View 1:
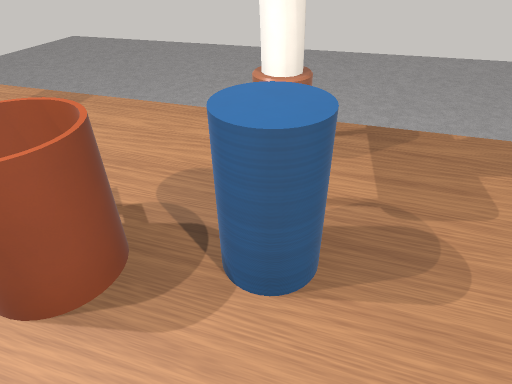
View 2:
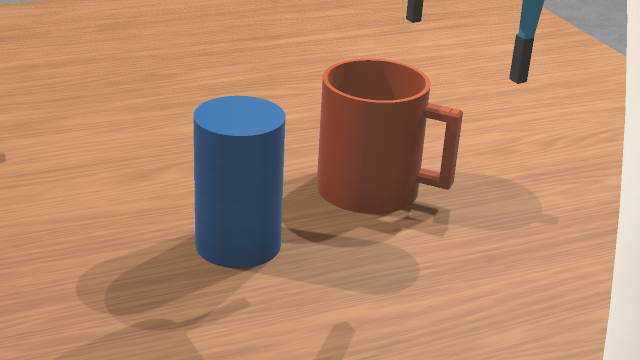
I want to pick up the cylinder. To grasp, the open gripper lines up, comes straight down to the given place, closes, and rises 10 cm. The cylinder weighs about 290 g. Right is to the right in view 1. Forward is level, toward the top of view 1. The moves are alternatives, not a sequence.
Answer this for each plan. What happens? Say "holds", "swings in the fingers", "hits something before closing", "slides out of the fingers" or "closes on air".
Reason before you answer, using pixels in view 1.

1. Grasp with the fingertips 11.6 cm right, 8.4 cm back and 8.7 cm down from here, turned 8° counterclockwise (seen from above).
Open fingertips: (321, 160) and (307, 89)
Their height above the table: 8.5 cm
Way in: a finger hits the cylinder at (319, 120).
Answer: hits something before closing

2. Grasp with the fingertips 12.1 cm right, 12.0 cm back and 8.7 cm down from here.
Open fingertips: (331, 207) and (332, 109)
Their height above the table: 8.4 cm
Way in: clear.
The fingers overlap it by 2.1 cm from their tips.
They meet a corner or a slope.
That's too steep for friction to hold.
Answer: slides out of the fingers
